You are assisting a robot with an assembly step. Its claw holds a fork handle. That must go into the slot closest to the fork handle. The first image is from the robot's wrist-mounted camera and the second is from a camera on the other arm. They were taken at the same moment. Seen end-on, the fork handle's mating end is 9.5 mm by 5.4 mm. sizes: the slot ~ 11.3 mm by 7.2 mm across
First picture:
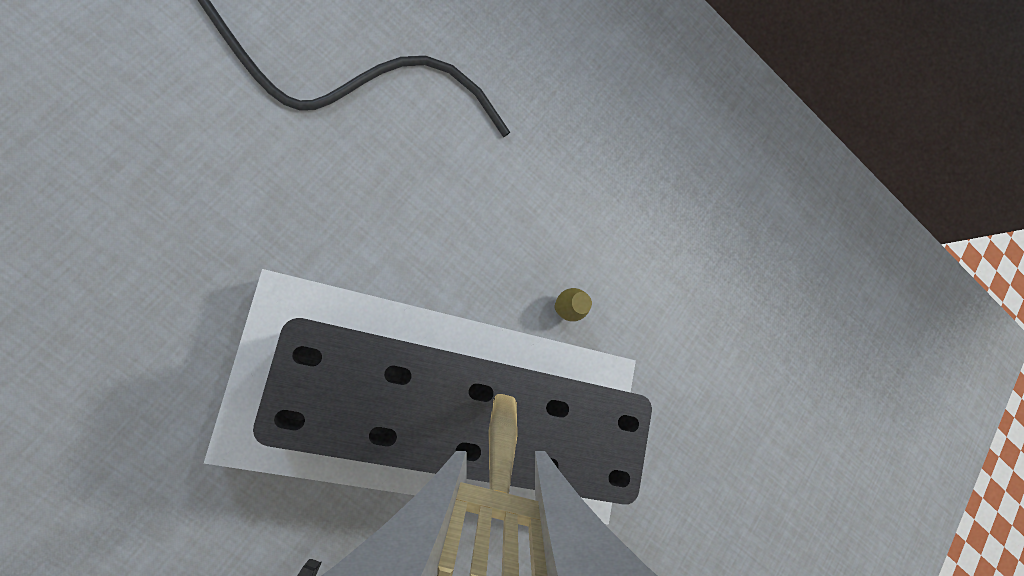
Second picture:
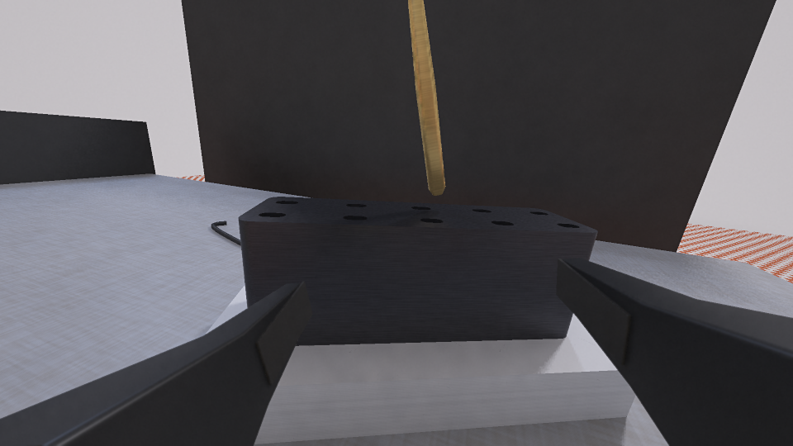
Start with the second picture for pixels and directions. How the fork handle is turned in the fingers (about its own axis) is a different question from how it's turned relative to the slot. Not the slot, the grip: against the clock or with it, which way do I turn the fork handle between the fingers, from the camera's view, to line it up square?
against
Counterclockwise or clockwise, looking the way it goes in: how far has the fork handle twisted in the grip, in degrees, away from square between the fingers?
clockwise, 14 degrees
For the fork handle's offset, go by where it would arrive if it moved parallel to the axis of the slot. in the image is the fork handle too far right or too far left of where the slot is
too far right
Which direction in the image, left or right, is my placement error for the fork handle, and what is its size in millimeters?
Right, 8 mm
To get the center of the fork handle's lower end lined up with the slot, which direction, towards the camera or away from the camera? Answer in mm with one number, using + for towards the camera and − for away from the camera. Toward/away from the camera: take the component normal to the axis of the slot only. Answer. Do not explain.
2
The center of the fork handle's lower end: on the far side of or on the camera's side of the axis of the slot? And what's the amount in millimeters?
Far side, 2 mm
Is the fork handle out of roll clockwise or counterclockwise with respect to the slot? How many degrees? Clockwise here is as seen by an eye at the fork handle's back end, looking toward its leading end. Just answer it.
0 degrees
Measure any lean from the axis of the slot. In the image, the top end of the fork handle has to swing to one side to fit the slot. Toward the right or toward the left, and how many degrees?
Toward the right, 12°
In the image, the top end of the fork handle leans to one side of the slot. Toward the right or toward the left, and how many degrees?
Toward the left, 12°
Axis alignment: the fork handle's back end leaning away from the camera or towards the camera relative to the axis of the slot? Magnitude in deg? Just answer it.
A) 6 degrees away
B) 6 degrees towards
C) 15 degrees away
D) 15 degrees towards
D
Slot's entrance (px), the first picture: [481, 392]
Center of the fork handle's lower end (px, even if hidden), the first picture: [505, 399]
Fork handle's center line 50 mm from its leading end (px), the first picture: [503, 430]
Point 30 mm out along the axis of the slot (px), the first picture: [500, 397]
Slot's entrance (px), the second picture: [421, 208]
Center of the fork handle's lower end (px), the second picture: [437, 194]
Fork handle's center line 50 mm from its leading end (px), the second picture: [426, 98]
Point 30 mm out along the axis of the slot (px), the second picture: [426, 154]
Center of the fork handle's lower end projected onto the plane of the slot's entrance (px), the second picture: [435, 209]
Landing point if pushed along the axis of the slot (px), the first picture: [499, 397]
